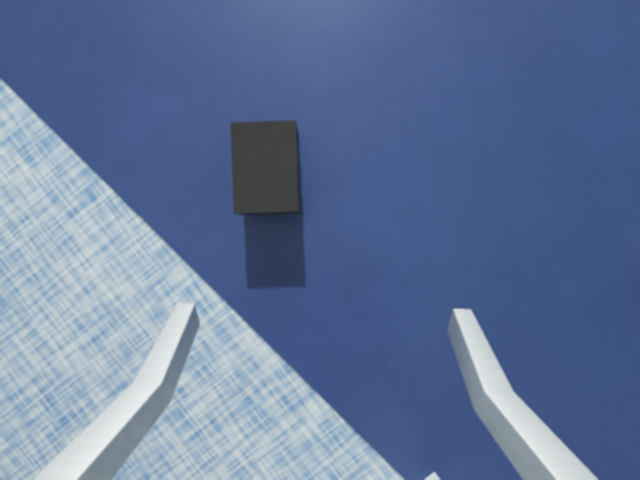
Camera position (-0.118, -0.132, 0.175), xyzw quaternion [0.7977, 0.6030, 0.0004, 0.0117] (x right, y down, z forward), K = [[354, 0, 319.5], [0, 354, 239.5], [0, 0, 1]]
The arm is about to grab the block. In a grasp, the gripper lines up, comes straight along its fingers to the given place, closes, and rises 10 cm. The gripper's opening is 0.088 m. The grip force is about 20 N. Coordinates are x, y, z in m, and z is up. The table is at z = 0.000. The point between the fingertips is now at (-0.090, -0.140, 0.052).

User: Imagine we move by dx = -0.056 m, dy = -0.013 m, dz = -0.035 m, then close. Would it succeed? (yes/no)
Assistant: yes

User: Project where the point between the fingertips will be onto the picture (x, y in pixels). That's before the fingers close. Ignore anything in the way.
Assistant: (261, 186)

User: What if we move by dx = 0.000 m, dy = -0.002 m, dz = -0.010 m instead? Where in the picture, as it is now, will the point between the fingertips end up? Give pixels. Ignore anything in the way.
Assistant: (318, 312)

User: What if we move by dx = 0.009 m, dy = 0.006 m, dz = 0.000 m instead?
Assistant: (347, 337)

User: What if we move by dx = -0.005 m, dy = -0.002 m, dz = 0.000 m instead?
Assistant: (312, 303)

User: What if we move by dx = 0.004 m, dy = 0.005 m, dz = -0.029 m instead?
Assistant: (337, 307)
